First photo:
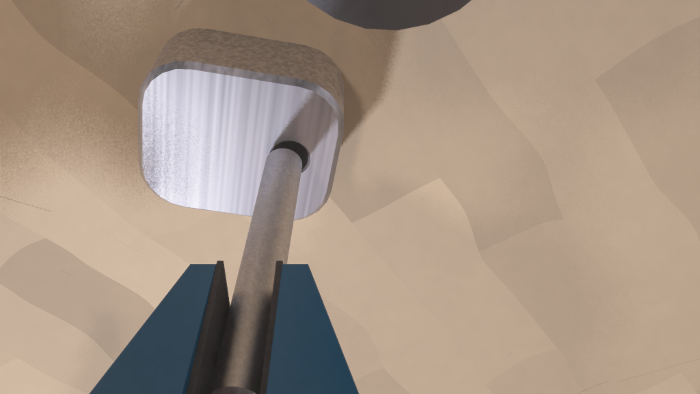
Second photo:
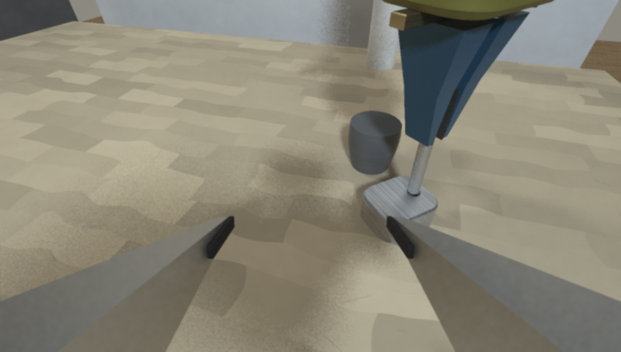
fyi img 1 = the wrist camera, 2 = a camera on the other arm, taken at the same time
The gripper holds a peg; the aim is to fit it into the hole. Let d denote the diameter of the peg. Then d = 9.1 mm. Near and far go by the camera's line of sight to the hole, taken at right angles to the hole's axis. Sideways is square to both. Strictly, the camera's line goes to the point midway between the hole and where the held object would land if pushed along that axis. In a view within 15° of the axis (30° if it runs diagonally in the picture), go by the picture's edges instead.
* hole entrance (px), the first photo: (289, 158)
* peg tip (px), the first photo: (283, 164)
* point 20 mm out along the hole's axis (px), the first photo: (283, 205)
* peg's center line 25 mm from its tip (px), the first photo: (271, 226)
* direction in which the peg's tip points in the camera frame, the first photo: [0.03, -0.58, 0.82]
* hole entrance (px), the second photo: (413, 191)
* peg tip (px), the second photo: (413, 189)
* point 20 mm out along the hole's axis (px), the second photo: (419, 171)
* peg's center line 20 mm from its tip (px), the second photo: (418, 169)
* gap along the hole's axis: 2.7 mm
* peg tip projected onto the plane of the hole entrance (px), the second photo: (412, 192)
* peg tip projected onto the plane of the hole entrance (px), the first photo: (284, 158)
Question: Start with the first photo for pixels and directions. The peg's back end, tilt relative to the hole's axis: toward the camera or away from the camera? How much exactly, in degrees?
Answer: 0°
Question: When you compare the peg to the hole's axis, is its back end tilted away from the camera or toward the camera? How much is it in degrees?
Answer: 0°
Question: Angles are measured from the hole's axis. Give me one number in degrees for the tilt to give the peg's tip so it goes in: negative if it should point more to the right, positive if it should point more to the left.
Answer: +2°
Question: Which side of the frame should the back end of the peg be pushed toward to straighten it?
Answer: Right
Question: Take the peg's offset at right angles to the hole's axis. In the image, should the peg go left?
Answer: No
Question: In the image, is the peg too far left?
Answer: Yes
